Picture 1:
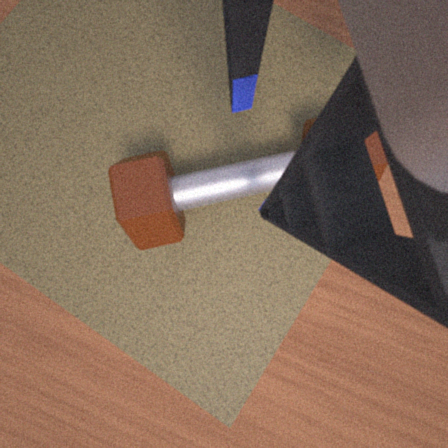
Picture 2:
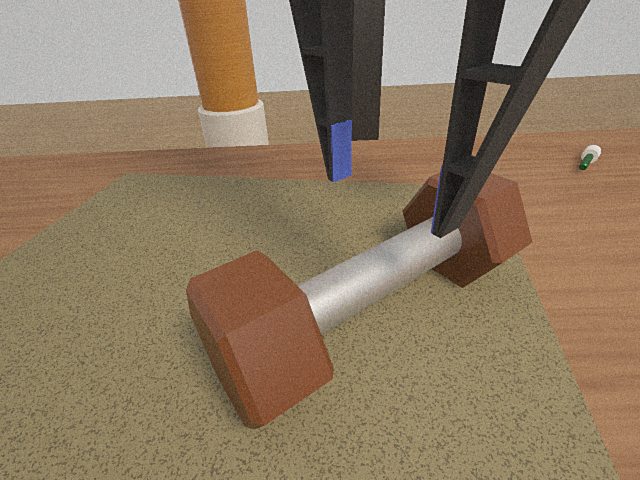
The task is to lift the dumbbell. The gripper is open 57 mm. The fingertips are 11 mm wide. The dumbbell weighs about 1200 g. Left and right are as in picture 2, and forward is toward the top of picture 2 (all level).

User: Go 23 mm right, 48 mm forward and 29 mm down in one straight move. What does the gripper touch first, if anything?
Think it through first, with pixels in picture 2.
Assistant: Path of the gripper's tip: [385, 200] to [410, 202]
Height above the table: 69 mm to 41 mm
After 54 mm, a finger hits the dumbbell at [473, 203].
Answer: The dumbbell
